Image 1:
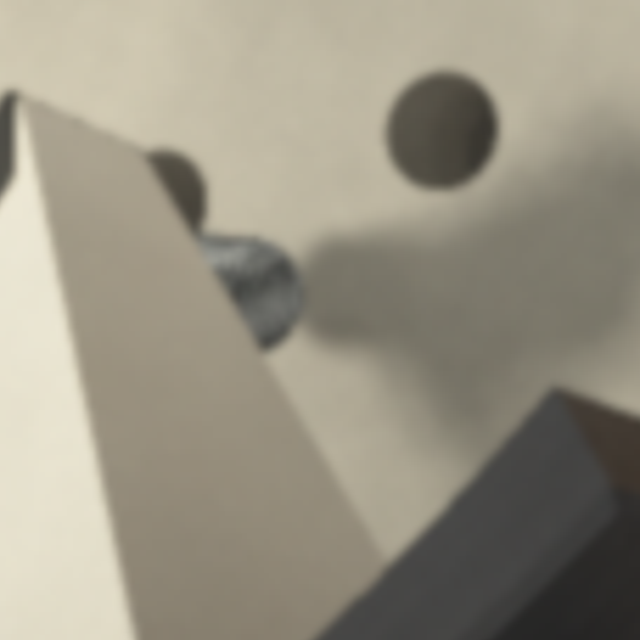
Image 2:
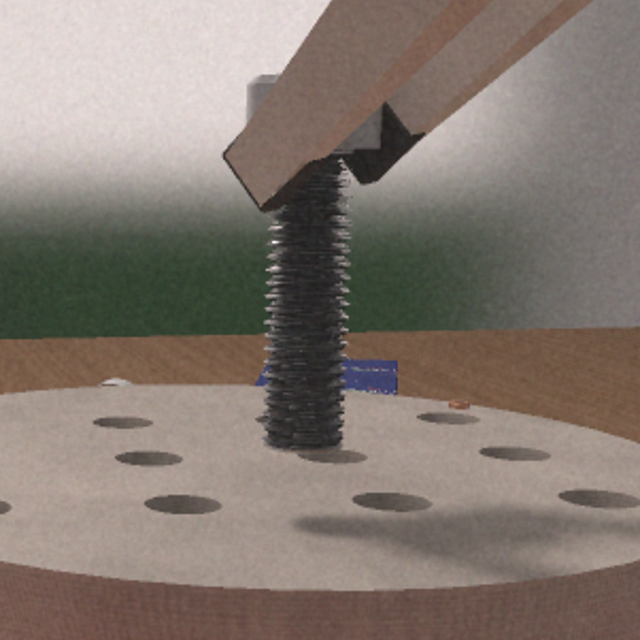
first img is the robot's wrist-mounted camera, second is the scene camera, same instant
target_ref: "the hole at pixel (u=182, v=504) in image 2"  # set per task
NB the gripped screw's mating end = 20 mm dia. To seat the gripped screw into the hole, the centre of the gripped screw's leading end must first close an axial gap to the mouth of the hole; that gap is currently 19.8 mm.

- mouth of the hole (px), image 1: (160, 203)
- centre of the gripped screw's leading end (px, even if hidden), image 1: (251, 296)
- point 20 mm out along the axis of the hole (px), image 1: (101, 197)
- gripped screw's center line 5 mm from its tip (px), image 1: (237, 297)
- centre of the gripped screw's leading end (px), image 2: (302, 446)
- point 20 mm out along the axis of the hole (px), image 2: (184, 429)
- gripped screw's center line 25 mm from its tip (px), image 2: (305, 344)
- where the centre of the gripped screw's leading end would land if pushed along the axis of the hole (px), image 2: (299, 525)
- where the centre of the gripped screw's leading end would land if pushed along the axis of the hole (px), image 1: (301, 293)
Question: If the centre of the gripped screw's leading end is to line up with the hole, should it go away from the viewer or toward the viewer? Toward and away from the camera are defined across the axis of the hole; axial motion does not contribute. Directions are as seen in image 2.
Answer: away
